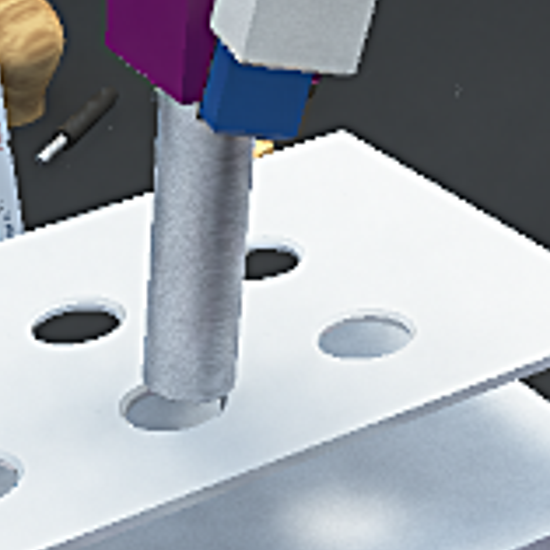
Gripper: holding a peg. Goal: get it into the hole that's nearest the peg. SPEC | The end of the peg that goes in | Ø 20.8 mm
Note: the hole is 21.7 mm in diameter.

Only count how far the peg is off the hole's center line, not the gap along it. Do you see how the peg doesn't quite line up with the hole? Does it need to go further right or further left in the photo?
It needs to go further left.
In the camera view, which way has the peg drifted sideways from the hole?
To the right
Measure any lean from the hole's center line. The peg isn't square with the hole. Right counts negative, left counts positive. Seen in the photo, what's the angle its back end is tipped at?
-10°
